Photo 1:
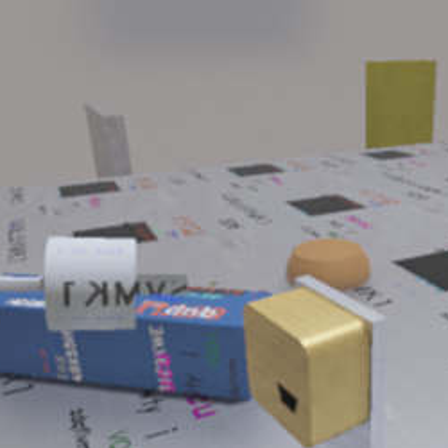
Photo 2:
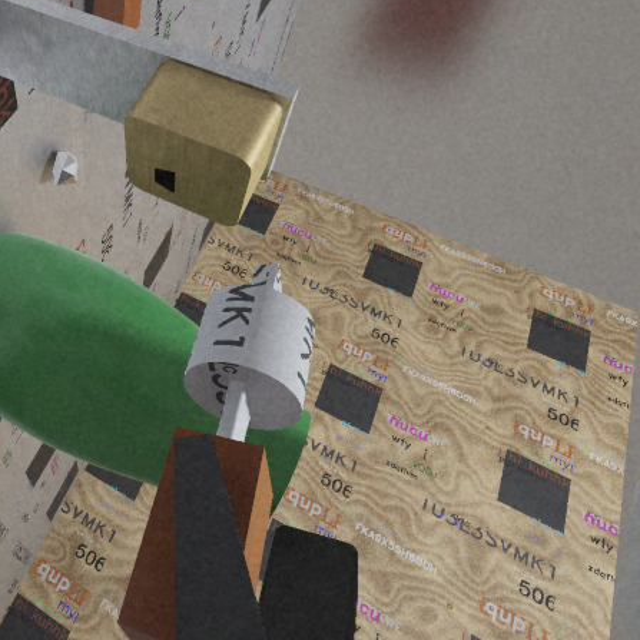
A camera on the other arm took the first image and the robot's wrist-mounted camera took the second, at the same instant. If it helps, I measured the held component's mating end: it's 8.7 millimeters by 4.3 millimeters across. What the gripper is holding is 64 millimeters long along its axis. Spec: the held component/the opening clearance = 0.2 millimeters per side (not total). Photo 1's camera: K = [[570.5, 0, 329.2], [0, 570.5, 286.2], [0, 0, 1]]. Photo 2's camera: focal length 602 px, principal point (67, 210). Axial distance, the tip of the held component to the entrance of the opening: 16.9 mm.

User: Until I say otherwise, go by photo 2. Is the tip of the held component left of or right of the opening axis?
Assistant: Right

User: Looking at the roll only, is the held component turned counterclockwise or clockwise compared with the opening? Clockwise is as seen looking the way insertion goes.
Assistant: Counterclockwise

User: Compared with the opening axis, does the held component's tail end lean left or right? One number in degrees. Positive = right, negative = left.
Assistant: 6

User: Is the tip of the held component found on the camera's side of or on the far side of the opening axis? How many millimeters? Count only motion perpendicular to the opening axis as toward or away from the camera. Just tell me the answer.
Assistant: Camera's side, 15.7 mm

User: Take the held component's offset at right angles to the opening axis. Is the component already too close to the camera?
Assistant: Yes

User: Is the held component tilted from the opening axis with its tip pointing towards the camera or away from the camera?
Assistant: Away

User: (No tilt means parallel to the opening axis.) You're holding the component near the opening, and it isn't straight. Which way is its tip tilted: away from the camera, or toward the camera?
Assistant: away
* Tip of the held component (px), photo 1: (185, 284)
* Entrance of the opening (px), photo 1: (287, 399)
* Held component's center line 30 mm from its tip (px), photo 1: (30, 284)
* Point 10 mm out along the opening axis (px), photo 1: (249, 414)
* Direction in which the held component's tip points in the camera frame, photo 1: [0.94, 0.00, 0.33]
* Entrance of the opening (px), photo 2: (164, 179)
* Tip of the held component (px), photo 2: (268, 276)
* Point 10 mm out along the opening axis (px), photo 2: (144, 213)
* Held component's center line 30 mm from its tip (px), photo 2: (235, 417)
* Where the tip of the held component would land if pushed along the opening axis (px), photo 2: (301, 205)
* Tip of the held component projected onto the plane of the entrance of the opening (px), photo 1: (254, 267)
